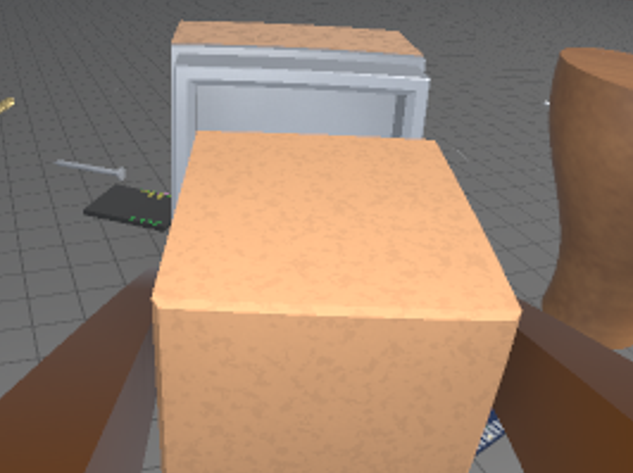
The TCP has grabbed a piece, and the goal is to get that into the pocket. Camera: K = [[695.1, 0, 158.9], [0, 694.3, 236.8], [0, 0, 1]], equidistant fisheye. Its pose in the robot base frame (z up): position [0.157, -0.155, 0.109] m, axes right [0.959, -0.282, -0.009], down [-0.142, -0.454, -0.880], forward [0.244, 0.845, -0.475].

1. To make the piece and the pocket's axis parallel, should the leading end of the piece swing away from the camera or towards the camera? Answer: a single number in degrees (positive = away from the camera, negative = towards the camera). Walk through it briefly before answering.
Leading end at x=310, y=237
50 mm back along its center line: x=320, y=395
If it were straight, that would be at x=335, y=389
The difference has a component of 4.0 px away from the camera
At about 4.75 px/mm, that's 4.0 / 4.75 = 0.8 mm
Its rear end leans asin(0.8 / 50) = 1° that way, so its leading end points towards the camera
Final answer: 1
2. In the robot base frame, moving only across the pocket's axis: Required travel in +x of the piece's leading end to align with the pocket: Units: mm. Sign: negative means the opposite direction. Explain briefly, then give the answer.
Move right ≈ -1.3 mm, along [0.90, -0.37, 0.24]
Move away from the camera ≈ 4.3 mm, along [0.22, -0.09, -0.97]
x: -1.3 × 0.9 + 4.3 × 0.22 = -0.2 mm
Final answer: -0.2
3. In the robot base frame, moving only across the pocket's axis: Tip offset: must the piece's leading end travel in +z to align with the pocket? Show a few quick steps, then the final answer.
Move right ≈ -1.3 mm, along [0.90, -0.37, 0.24]
Move away from the camera ≈ 4.3 mm, along [0.22, -0.09, -0.97]
z: -1.3 × 0.24 + 4.3 × -0.97 = -4.5 mm
Final answer: no
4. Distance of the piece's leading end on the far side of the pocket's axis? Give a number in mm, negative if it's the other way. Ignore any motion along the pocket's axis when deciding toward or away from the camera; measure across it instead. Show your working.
Leading end at x=310, y=237, pocket at x=296, y=189
Gap along the axis ≈ 35.0 mm
Pushed straight in, it lands at x=298, y=173
Its miss has a component of 15.1 px towards the camera
Scale that way ≈ 3.48 px/mm
Offset = 15.1 / 3.48 = 4.3 mm
Final answer: -4.3
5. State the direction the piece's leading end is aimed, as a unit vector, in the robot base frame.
[0.42, 0.91, 0.03]
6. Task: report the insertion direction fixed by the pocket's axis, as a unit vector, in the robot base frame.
[0.38, 0.92, 0.00]
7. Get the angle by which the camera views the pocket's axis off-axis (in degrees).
25°
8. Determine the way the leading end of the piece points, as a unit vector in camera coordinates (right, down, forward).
[0.15, -0.50, 0.86]
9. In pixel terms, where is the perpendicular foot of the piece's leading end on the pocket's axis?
x=307, y=255
